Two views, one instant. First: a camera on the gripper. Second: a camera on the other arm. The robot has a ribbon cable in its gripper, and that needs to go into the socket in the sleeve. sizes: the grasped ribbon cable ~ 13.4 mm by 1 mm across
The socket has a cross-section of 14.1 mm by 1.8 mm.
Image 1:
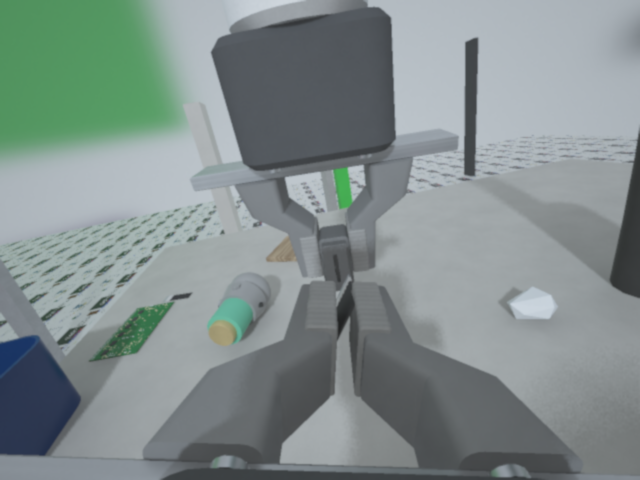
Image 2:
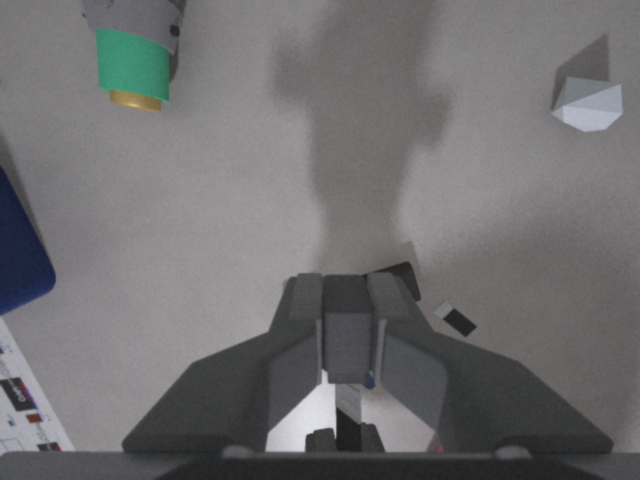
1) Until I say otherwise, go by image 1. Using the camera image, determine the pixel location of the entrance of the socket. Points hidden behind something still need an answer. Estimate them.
[337, 269]
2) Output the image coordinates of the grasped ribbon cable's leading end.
[342, 289]
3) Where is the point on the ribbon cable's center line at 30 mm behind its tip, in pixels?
[343, 315]
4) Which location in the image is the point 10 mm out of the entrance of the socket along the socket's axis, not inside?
[337, 280]
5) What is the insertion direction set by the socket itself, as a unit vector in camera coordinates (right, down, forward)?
[0.02, -0.33, 0.94]
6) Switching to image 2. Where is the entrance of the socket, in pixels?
[344, 358]
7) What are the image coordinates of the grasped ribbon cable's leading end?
[347, 384]
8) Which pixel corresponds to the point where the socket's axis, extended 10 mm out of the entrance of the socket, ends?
[344, 383]
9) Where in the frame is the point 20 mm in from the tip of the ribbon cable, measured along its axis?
[348, 443]
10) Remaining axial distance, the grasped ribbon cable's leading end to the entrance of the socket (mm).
12.8 mm
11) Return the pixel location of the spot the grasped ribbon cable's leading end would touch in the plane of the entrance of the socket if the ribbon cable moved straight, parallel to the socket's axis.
[347, 352]
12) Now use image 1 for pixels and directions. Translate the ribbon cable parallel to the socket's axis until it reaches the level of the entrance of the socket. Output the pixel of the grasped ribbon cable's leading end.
[341, 274]
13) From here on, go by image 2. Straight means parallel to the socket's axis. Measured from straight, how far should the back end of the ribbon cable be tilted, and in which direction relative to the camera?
16°, away from the camera
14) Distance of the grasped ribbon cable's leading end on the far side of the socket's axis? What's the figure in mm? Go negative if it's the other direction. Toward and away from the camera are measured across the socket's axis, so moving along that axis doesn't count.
3.1
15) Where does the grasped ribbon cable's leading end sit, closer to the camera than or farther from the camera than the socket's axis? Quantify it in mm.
Farther, 3.1 mm
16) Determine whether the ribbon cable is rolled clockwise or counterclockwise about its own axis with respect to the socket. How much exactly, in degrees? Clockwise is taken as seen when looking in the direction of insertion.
Clockwise, 34°
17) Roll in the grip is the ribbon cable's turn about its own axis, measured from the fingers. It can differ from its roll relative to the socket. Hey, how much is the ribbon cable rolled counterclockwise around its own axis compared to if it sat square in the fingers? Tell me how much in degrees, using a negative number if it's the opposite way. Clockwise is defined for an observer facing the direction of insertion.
-24
